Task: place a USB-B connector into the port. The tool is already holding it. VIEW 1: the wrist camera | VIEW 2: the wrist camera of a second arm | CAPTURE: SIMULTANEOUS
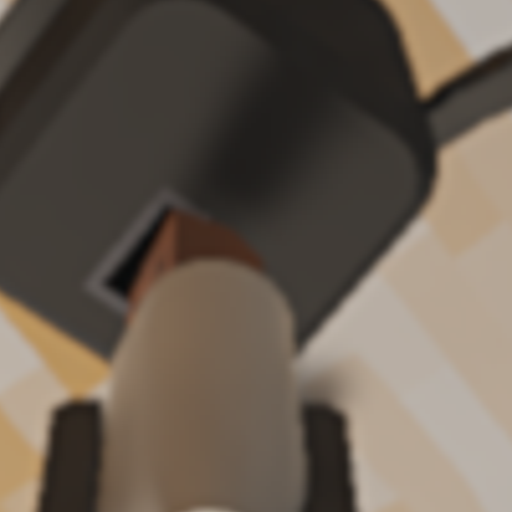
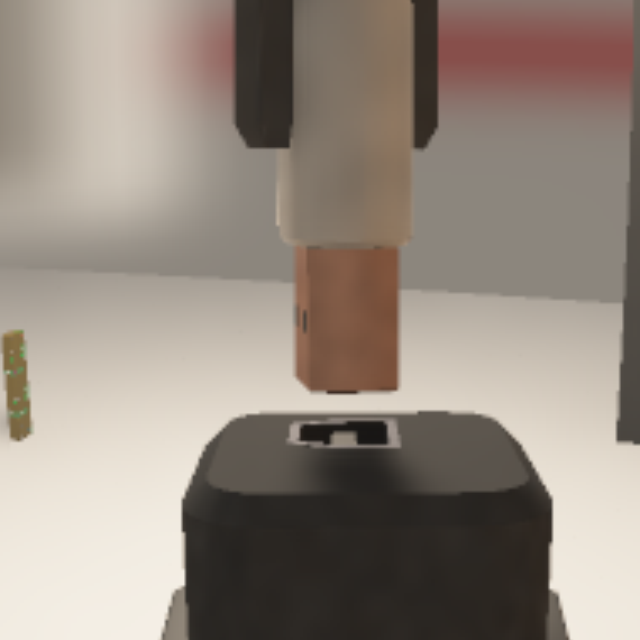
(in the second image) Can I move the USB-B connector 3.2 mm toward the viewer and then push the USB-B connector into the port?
Not yet. That move goes the wrong way. Turn the USB-B connector 13 degrees clockwise, as seen from its rear end. Move the USB-B connector 3.2 mm away from the viewer. Then slide it straight in.
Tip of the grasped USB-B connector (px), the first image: [199, 271]
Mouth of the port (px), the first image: [174, 272]
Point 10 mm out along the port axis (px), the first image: [173, 336]
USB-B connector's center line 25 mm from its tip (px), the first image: [199, 457]
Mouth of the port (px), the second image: [343, 433]
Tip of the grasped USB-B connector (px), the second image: [344, 384]
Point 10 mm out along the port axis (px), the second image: [343, 320]
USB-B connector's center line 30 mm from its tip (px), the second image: [344, 23]
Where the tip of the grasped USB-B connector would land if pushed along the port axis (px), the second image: [344, 442]
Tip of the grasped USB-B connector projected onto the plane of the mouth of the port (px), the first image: [199, 240]

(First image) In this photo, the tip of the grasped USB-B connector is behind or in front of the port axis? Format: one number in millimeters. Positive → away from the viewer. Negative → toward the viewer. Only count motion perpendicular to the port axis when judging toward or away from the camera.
-2.6

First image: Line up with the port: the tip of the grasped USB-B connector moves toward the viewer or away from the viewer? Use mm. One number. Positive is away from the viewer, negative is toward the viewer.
2.6
